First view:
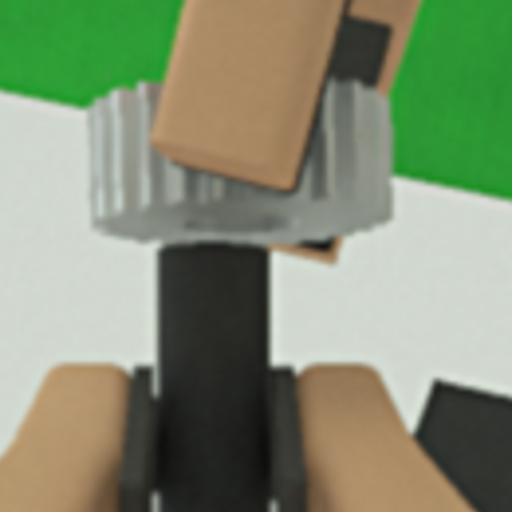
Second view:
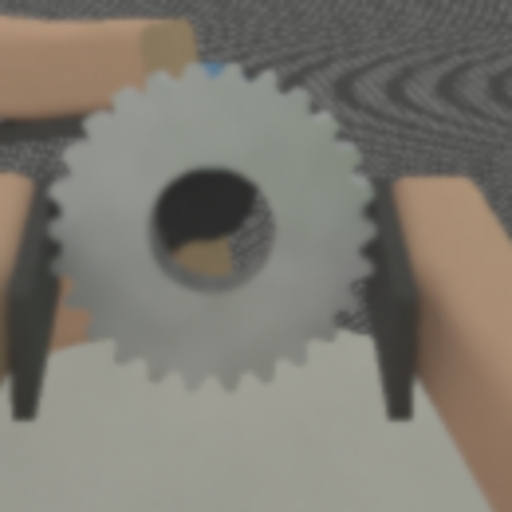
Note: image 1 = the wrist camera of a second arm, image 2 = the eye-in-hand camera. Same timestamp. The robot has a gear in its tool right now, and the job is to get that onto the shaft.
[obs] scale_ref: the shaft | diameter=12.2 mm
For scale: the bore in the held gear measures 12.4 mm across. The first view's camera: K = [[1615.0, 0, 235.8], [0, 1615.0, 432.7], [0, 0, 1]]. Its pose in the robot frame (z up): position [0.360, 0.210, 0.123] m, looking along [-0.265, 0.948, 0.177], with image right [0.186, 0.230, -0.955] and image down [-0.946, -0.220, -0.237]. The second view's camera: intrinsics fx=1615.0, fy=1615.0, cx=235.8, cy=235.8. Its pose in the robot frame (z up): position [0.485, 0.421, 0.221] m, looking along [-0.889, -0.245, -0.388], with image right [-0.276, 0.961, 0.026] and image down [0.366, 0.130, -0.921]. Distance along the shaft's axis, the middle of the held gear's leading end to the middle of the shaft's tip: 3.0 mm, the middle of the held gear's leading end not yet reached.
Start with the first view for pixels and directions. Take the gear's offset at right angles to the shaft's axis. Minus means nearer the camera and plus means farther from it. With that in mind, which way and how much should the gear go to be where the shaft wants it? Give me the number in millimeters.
-1.1 mm
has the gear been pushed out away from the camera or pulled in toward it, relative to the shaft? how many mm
pushed out away from the camera, 1.1 mm
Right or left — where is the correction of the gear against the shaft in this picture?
Left
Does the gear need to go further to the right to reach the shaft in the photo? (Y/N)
N
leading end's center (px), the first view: [241, 224]
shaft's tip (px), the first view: [213, 250]
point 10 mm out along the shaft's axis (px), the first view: [213, 156]
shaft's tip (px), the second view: [200, 186]
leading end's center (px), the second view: [214, 216]
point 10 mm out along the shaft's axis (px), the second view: [199, 198]
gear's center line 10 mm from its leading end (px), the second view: [211, 227]
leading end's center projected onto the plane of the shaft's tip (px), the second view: [214, 212]
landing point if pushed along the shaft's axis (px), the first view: [241, 252]
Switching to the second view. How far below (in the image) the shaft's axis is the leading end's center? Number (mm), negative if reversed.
2.8
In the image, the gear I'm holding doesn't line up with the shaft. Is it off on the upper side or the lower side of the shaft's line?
lower
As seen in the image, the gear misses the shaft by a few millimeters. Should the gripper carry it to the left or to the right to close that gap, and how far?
To the left, 1.5 mm
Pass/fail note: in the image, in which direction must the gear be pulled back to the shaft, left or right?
Left
